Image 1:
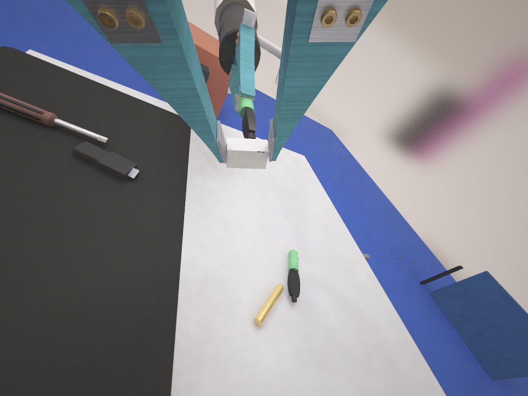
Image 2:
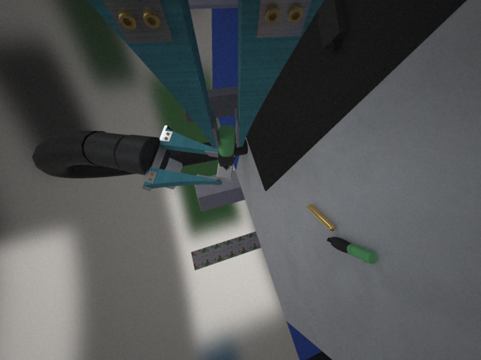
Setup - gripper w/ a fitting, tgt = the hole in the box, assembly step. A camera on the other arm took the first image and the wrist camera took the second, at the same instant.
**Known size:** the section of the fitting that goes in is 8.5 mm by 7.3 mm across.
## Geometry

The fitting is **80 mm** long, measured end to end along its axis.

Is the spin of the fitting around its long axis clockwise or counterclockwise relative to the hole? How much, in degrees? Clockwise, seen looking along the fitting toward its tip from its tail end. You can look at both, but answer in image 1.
Can't tell exactly from this view: somewhere between 3.0° clockwise and 28.0° counterclockwise. A closer look or another angle would help.
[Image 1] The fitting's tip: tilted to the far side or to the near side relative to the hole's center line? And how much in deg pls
near side, 2.4°
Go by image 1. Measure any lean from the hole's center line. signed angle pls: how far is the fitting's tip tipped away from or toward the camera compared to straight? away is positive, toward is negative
-2.4°
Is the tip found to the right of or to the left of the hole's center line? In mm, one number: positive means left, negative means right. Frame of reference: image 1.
-3.6
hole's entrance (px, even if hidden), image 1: (248, 149)
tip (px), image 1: (251, 140)
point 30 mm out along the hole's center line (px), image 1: (245, 128)
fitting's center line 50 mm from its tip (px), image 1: (246, 111)
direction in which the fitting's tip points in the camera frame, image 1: [0.13, 0.78, -0.62]
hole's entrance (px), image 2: (226, 166)
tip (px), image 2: (225, 166)
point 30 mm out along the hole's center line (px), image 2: (226, 157)
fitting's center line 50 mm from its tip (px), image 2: (226, 148)
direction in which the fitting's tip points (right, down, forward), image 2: [-0.09, 0.28, 0.96]
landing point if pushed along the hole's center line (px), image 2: (226, 169)
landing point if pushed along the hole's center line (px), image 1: (252, 148)
